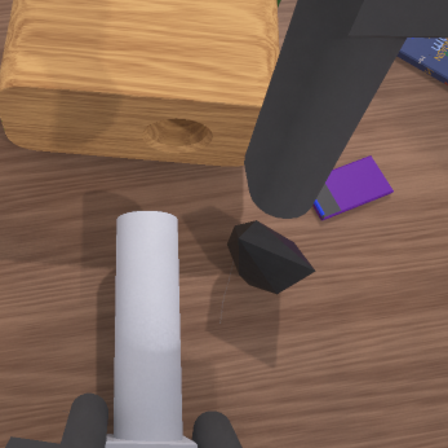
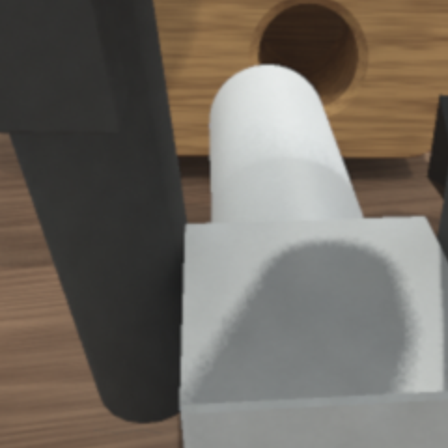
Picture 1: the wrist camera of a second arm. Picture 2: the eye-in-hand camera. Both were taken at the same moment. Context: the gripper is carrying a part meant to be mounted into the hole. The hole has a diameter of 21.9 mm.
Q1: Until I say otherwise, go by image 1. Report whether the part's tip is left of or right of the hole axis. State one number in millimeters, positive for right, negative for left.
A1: -9.5
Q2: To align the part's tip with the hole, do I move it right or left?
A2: Right
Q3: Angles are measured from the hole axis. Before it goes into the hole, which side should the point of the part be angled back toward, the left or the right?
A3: It should be angled back toward the right.
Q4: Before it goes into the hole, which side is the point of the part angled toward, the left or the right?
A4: It's angled toward the left.
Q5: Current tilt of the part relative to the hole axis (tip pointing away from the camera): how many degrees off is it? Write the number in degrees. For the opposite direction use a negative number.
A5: -2.9
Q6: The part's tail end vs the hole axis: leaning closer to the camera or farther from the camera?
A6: Farther
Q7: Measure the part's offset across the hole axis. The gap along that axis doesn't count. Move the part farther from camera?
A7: No
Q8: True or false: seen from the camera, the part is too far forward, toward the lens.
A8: False
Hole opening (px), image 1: (177, 136)
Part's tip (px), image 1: (147, 220)
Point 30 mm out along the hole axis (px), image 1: (174, 213)
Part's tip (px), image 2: (267, 124)
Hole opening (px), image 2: (308, 60)
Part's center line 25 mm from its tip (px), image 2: (277, 175)
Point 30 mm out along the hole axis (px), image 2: (315, 96)
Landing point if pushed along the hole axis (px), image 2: (266, 82)
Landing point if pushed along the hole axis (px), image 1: (151, 141)
